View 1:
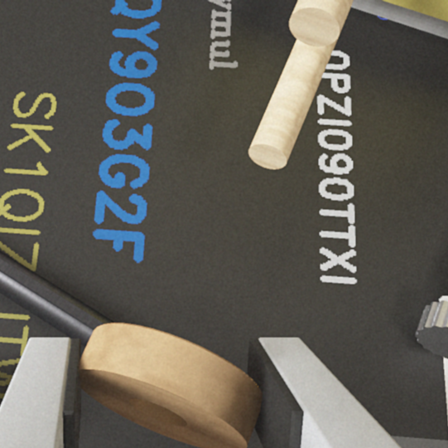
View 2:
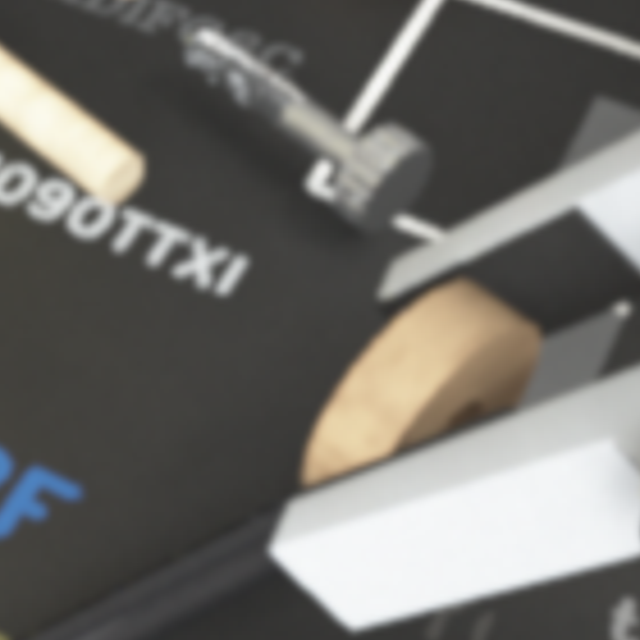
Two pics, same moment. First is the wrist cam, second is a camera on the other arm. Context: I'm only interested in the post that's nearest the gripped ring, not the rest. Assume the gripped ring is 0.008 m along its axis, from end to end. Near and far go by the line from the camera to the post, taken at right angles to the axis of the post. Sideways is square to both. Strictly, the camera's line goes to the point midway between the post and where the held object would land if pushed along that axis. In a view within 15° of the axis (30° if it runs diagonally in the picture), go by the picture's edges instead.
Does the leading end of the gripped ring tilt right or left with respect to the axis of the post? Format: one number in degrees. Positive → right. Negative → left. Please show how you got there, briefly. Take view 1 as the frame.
Leading end at (176, 367)
10 mm back along its center line: (152, 425)
If it were straight, that would be at (152, 425)
The difference has a component of 0.4 px right
At about 6.6 px/mm, that's 0.4 / 6.6 = 0.1 mm
Its rear end leans asin(0.1 / 10) = 1° that way, so its leading end points left
Answer: -1
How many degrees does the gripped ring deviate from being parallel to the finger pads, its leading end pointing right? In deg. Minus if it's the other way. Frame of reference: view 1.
+24
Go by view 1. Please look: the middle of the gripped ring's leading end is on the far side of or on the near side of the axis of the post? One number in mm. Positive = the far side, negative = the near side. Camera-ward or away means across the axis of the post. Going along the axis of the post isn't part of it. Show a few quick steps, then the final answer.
View 1: leading end at (176, 367), post at (267, 156)
View 2: leading end at (393, 391), post at (121, 180)
Let g be the gap along the axis, d the offset away from view 1's camera, and s the offset to the right in view 1
s ≈ -0.2 mm
In view 1 it looks 34.5 mm out along the axis: 0.83 g + 0.55 d = 34.5
In view 2 it looks -0.2 mm across the axis (down is positive): 0.62 d - 0.79 s = -0.2
Solving: g = 41.9 mm, d = -0.6 mm
Answer: -0.6
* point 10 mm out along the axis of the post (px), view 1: (247, 203)
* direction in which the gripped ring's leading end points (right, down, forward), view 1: [0.40, -0.86, 0.31]
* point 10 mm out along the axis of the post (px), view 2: (181, 226)
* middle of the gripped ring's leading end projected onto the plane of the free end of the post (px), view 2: (121, 176)
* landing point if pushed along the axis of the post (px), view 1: (267, 154)
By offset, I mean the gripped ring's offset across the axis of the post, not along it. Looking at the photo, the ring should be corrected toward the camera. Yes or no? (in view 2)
No
